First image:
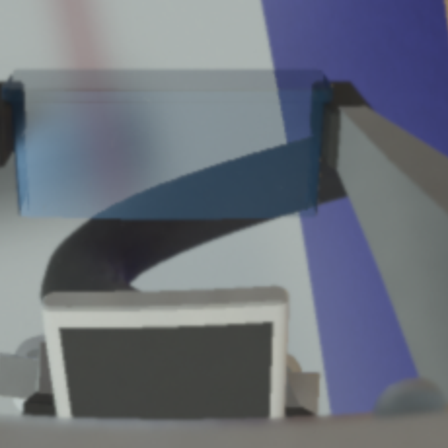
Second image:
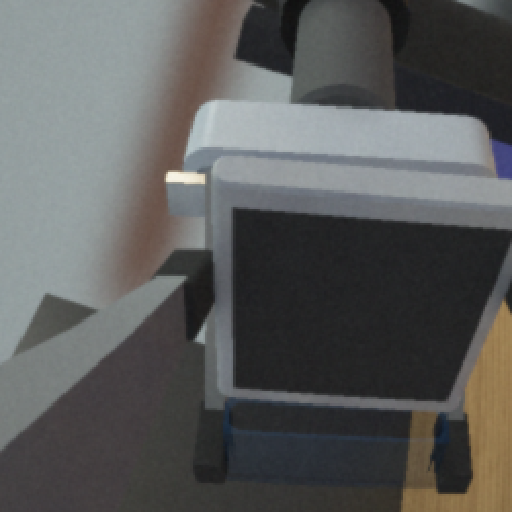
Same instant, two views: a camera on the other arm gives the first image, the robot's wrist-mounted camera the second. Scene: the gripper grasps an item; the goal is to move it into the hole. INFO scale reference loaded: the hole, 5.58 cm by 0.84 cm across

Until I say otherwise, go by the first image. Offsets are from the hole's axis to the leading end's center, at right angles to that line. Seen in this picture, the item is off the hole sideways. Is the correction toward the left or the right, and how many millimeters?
Toward the right, 1 mm
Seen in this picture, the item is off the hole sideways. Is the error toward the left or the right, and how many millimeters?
Toward the left, 1 mm
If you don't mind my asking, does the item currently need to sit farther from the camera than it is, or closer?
closer
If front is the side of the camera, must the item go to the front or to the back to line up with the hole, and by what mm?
To the front, 7 mm.
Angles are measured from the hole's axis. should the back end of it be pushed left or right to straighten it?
left
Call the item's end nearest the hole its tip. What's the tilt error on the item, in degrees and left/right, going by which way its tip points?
2° left
